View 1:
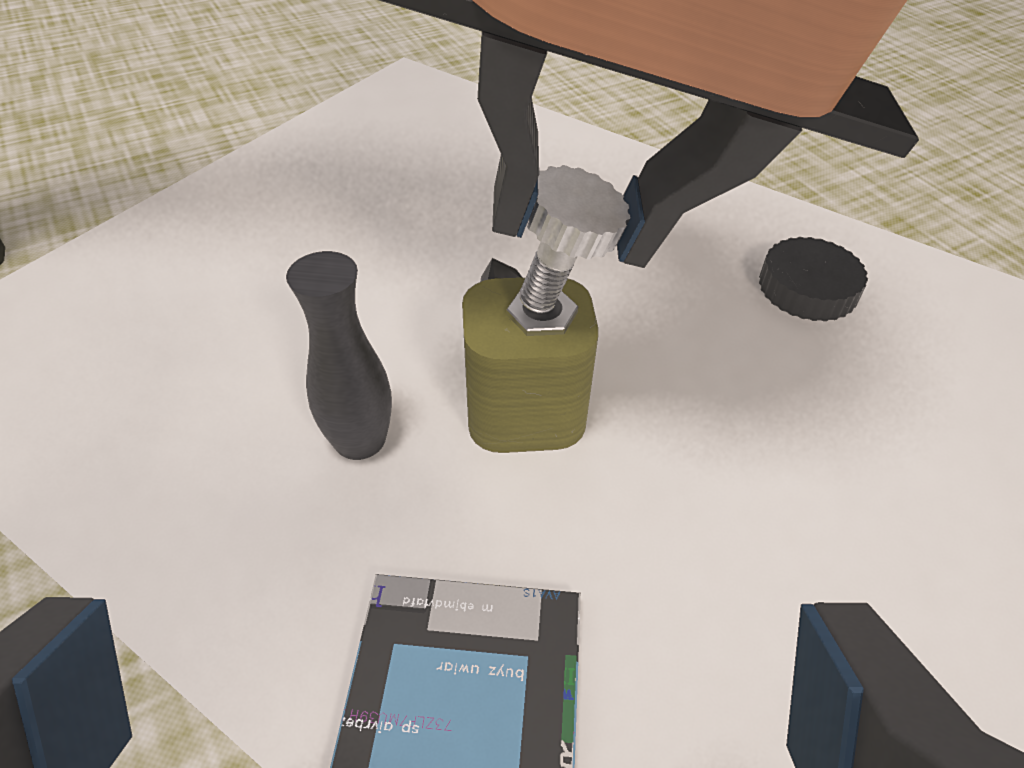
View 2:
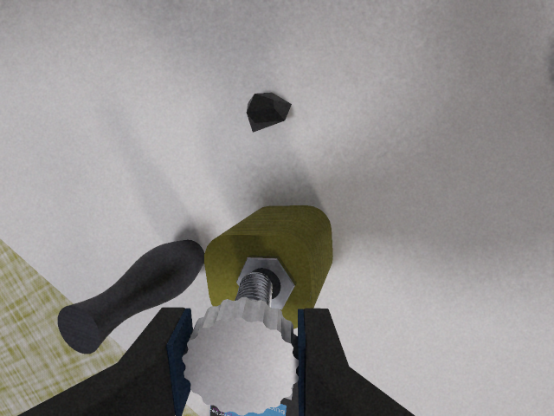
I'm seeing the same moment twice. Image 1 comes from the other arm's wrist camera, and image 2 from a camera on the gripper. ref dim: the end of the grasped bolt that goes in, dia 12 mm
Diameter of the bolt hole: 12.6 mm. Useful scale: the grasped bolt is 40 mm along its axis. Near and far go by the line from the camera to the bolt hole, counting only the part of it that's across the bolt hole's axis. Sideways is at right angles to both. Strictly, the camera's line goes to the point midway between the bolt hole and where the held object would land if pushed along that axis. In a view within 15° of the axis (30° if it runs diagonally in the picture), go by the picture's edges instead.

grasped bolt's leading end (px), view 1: (536, 299)
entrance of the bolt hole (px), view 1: (542, 307)
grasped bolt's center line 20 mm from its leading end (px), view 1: (557, 252)
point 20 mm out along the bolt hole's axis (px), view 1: (545, 256)
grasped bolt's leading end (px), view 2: (256, 286)
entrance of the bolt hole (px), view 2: (264, 284)
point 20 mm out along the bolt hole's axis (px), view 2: (241, 312)
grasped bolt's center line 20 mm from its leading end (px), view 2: (249, 319)
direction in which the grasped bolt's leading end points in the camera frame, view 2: [0.04, -0.28, 0.96]
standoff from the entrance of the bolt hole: 3 mm
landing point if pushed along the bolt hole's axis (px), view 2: (259, 282)
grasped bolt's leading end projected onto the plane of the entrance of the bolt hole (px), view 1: (536, 306)

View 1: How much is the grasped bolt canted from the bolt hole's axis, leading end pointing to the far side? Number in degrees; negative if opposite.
2

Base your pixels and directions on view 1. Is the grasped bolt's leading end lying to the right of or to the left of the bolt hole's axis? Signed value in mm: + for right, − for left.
-2

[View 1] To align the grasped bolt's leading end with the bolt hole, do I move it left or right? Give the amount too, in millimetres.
2 mm right
